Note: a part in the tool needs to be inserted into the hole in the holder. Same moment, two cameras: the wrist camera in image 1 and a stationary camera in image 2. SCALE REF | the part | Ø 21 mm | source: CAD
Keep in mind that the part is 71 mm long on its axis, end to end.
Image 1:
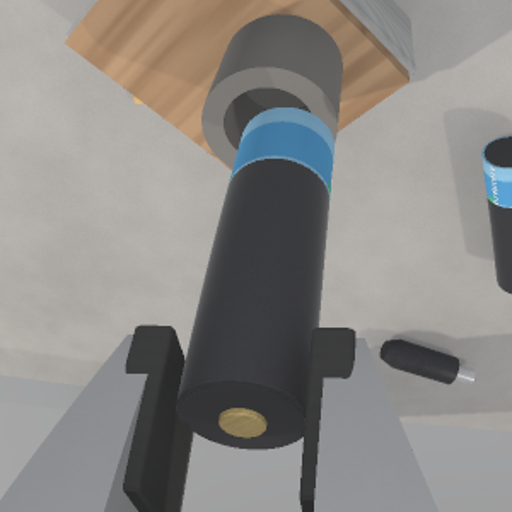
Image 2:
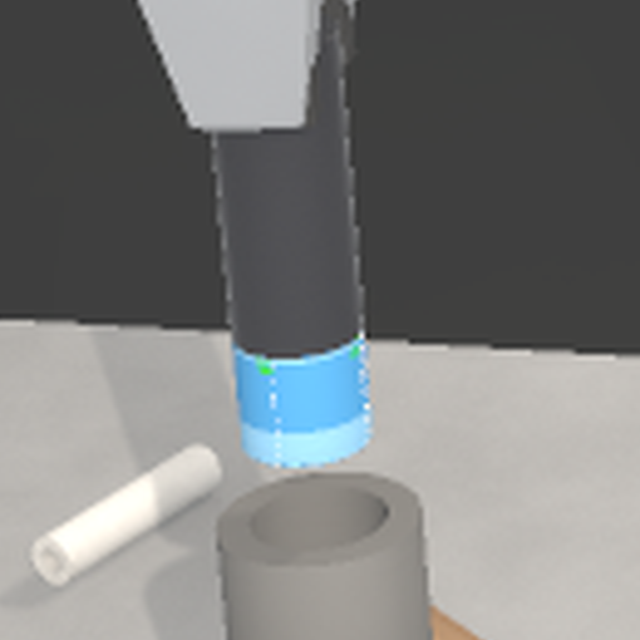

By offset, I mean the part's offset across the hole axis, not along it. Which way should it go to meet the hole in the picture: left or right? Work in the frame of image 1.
Left
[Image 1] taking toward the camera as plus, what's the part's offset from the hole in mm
+4 mm
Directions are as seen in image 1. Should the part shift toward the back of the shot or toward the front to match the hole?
Toward the back
